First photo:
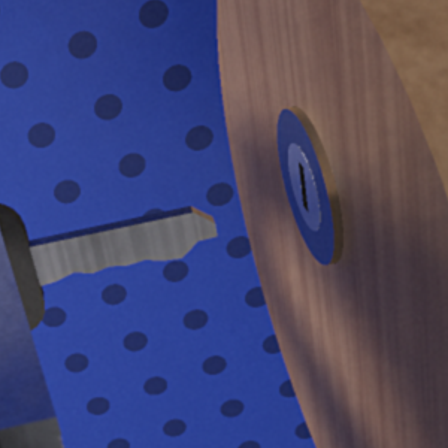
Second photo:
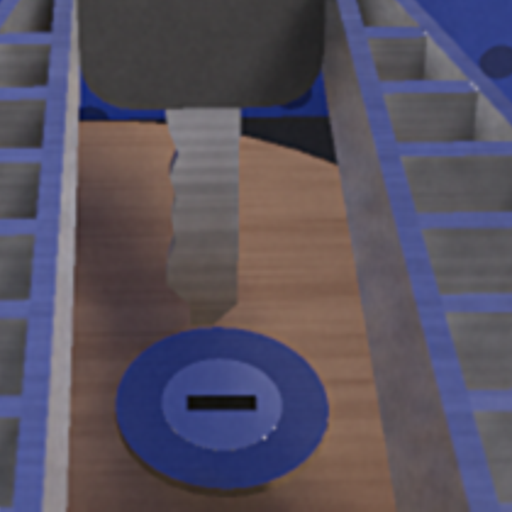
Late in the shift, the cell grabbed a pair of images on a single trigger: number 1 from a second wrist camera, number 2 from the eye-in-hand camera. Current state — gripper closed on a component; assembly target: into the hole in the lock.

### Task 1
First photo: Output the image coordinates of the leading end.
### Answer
(215, 226)
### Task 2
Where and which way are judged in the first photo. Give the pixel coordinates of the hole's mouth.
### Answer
(303, 187)
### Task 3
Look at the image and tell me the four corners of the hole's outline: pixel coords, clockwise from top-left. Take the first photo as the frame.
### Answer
(298, 160), (303, 167), (308, 213), (303, 205)
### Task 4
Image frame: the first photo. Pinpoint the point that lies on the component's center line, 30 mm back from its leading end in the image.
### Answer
(27, 265)
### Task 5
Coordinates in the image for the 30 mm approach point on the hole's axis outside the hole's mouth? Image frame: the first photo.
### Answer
(111, 233)
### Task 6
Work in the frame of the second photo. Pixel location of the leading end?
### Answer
(201, 319)
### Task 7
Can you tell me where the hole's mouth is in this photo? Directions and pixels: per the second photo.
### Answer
(221, 403)
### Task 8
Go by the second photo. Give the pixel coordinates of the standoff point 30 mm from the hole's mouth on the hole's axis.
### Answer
(224, 202)
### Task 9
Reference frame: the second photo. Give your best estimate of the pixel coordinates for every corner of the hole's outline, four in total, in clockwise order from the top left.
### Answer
(186, 395), (256, 394), (257, 410), (186, 411)
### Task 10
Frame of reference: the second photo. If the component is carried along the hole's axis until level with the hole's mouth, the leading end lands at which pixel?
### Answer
(200, 410)
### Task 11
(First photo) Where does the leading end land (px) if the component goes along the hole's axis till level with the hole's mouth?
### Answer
(307, 204)
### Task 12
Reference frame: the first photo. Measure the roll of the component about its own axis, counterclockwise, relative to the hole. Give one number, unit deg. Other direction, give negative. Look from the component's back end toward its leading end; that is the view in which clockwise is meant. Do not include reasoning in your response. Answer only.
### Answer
0
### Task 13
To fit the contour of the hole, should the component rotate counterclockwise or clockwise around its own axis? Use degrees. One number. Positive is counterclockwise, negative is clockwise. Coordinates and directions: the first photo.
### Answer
0
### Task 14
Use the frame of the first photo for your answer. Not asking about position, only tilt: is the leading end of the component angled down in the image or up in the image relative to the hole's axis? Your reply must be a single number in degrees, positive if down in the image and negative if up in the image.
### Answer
+2
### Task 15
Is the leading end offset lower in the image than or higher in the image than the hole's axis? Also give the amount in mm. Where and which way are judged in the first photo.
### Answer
Lower, 2.7 mm
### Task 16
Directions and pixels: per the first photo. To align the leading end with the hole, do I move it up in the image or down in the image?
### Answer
Up
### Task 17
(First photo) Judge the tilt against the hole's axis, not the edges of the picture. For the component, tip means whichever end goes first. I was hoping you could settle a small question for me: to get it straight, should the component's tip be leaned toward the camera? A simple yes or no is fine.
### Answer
No
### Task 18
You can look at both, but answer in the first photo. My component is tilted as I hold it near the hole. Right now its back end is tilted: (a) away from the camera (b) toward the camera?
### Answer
a
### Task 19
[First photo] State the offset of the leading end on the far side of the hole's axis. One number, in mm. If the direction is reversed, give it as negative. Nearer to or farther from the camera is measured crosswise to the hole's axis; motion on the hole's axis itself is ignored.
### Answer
+0.4
